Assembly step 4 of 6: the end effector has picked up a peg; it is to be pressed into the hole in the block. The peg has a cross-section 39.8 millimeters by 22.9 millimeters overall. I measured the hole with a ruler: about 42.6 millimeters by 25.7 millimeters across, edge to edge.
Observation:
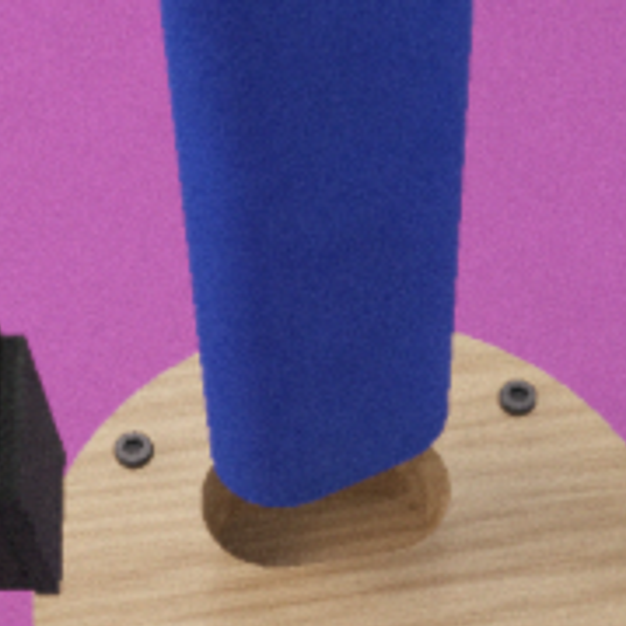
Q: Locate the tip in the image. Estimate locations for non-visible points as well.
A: (330, 432)
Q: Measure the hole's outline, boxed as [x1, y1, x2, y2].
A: [200, 423, 450, 567]
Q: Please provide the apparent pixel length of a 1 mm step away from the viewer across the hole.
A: 5.1
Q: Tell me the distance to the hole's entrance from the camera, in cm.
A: 33.5 cm
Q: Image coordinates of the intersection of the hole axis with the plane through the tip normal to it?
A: (328, 432)
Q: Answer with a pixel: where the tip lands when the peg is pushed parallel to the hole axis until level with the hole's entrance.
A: (327, 494)
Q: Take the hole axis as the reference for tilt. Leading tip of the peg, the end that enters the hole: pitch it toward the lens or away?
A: Away
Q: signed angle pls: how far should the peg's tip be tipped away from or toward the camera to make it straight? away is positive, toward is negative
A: +4°
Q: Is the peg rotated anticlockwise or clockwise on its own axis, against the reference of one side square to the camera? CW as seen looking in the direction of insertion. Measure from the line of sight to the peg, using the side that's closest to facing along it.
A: Anticlockwise
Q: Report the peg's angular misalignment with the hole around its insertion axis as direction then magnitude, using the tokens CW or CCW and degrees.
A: CCW 17
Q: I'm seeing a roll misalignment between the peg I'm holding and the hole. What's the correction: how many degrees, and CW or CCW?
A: 17° CW
